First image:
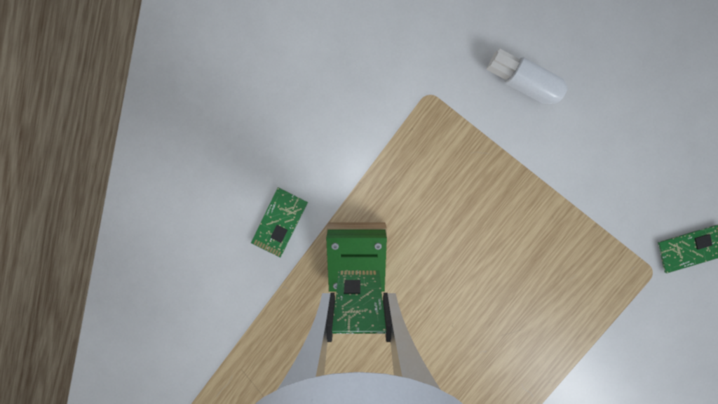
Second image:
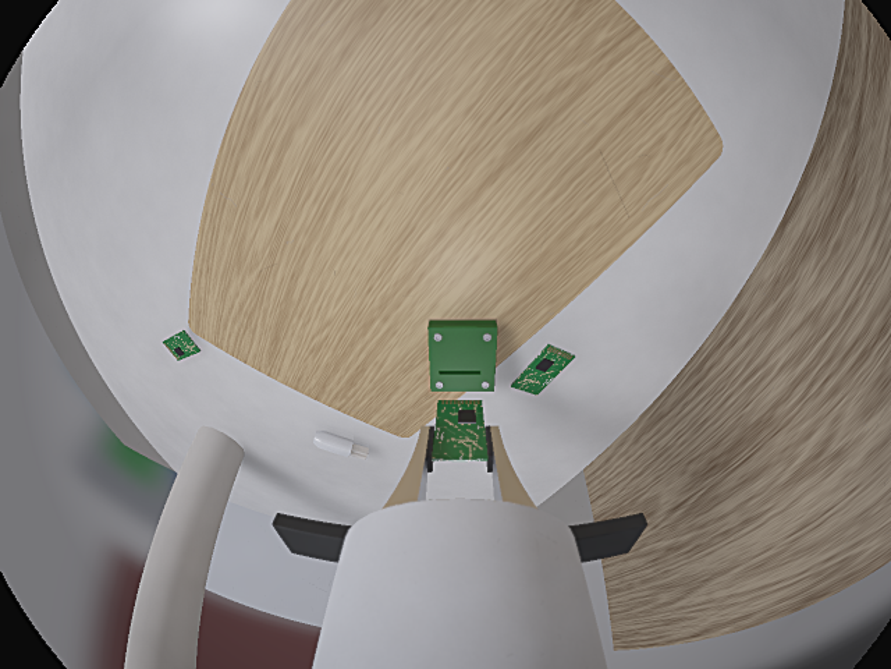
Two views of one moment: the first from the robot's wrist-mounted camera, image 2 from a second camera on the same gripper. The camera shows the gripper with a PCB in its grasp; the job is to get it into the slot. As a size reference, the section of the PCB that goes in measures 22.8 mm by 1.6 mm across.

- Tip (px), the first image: [358, 271]
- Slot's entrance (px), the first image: [359, 256]
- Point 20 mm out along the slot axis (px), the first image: [359, 275]
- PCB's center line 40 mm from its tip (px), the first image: [358, 326]
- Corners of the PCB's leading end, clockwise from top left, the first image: [338, 270], [379, 270], [379, 272], [338, 272]
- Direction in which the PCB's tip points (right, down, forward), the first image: [0.00, -0.38, 0.92]
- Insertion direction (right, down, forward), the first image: [0.00, -0.38, 0.92]
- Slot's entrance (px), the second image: [459, 373]
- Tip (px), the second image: [459, 400]
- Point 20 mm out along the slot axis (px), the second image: [459, 392]
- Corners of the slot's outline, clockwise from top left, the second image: [439, 371], [480, 371], [480, 374], [439, 374]
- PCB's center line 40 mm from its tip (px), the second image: [459, 455]
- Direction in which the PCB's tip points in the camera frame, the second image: [0.00, -0.38, 0.92]
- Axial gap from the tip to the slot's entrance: 21.8 mm
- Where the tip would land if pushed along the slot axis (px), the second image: [459, 379]
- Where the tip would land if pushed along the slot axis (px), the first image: [358, 250]

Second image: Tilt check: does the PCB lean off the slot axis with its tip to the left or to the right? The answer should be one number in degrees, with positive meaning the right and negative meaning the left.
0

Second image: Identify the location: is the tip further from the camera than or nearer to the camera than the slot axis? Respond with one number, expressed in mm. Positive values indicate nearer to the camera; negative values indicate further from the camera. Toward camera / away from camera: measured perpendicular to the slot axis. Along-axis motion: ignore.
-4.0

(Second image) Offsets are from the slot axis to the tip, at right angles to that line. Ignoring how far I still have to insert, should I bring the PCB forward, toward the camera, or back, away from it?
I should bring it forward.

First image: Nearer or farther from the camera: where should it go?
farther
